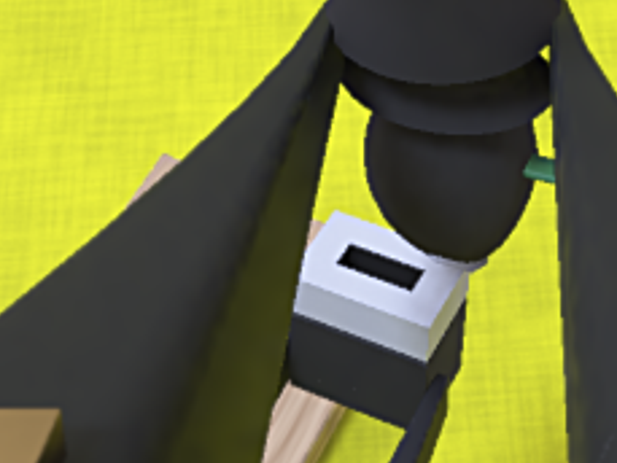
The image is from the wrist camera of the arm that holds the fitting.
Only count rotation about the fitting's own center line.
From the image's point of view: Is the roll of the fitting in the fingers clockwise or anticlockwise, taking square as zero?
Clockwise
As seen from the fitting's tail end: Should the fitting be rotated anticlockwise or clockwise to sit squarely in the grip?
Anticlockwise
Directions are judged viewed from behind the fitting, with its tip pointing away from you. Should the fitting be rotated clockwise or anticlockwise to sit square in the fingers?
Anticlockwise
